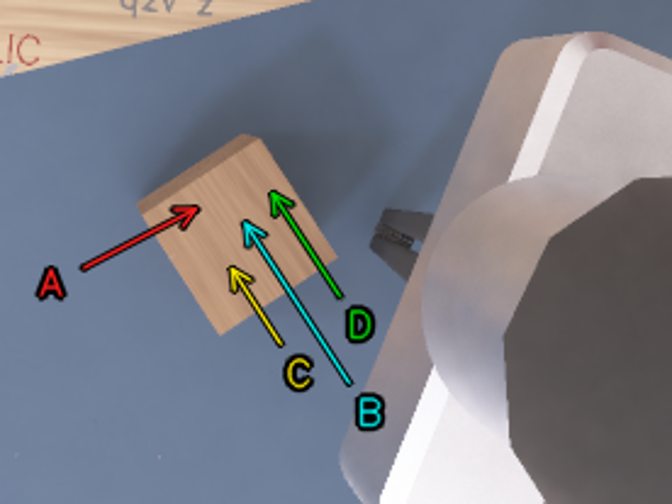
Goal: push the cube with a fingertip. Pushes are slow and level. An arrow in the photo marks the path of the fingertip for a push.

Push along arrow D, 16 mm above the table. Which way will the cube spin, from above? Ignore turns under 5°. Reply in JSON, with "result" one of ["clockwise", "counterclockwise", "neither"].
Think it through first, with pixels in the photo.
The push goes from [339, 296] to [272, 193].
In the photo, it goes mostly up.
The center of mass is at [231, 229].
The push's line passes right of the center of mass.
Pushing up, right of the center of mass, turns it counterclockwise.
Answer: {"result": "counterclockwise"}
